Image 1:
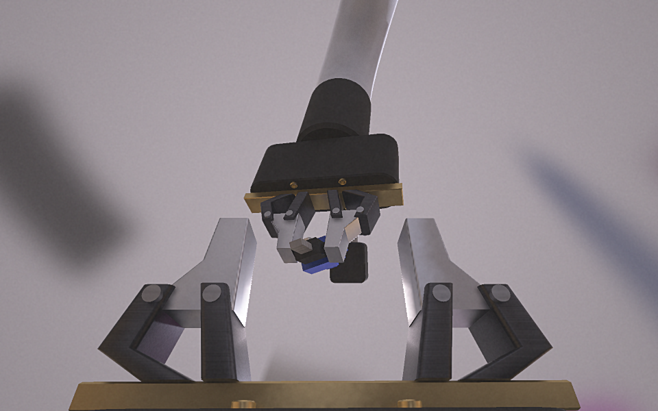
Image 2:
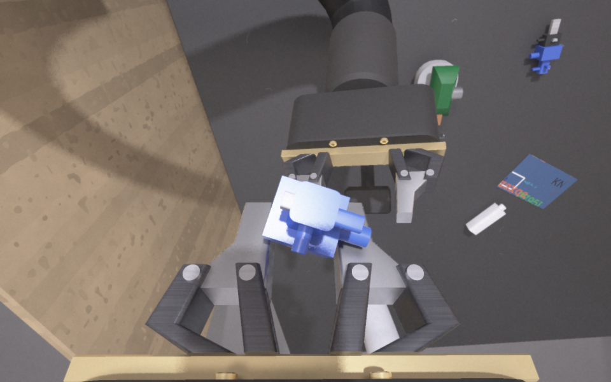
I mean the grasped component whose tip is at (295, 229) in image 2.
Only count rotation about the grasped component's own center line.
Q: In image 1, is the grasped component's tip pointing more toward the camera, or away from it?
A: toward

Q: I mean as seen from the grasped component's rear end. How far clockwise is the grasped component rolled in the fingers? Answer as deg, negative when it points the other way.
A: 17
